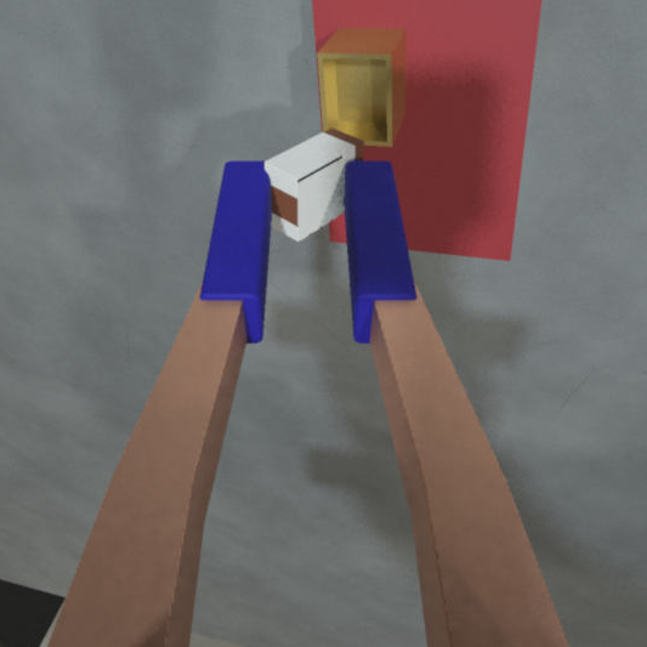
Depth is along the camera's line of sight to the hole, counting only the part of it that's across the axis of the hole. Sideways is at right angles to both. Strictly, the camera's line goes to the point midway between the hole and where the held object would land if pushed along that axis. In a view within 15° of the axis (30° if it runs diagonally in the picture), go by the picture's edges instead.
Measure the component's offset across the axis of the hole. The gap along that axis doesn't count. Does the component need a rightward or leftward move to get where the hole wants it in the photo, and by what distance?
Leftward, 6 mm
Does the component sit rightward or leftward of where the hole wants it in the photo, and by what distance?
Rightward, 6 mm
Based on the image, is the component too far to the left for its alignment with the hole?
No
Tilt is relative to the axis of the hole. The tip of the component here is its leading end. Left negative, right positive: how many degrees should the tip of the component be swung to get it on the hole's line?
-24°
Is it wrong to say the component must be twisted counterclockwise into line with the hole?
No
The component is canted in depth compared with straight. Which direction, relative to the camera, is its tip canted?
Toward the camera
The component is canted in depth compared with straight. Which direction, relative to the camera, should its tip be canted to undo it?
Away from the camera
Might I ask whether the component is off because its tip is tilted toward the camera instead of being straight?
Yes
